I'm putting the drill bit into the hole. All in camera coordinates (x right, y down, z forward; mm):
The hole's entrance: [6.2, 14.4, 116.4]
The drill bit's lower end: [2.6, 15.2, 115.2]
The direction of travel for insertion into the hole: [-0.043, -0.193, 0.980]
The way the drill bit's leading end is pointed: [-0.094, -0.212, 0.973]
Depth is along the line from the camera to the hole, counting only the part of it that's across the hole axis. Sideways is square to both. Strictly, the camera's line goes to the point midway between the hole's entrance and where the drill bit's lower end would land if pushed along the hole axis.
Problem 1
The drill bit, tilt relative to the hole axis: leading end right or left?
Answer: left

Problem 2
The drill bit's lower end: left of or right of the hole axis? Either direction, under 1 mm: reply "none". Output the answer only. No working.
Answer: left

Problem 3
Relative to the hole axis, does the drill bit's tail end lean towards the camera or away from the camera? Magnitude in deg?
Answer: away, 2°
